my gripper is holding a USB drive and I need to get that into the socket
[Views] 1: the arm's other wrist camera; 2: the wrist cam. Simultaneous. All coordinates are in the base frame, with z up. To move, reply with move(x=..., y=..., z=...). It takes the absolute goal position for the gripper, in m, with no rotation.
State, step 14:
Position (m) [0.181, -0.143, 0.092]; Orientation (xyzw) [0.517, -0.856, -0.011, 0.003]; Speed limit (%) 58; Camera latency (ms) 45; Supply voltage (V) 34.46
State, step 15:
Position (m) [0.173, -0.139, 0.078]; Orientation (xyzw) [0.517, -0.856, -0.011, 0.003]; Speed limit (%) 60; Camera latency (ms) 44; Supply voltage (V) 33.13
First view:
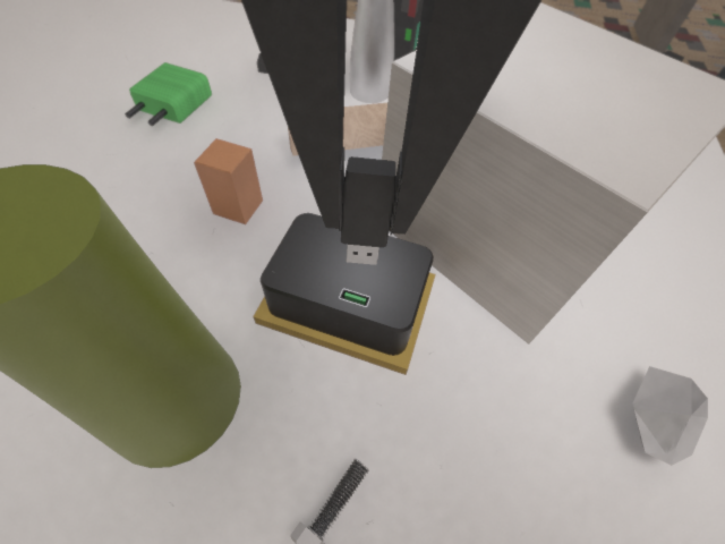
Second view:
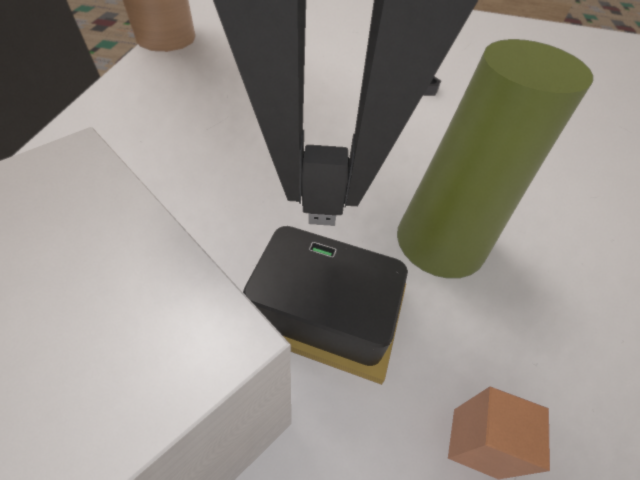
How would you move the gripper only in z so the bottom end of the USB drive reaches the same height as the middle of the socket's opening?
move(x=0.173, y=-0.139, z=0.053)
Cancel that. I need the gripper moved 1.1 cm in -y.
move(x=0.173, y=-0.150, z=0.078)
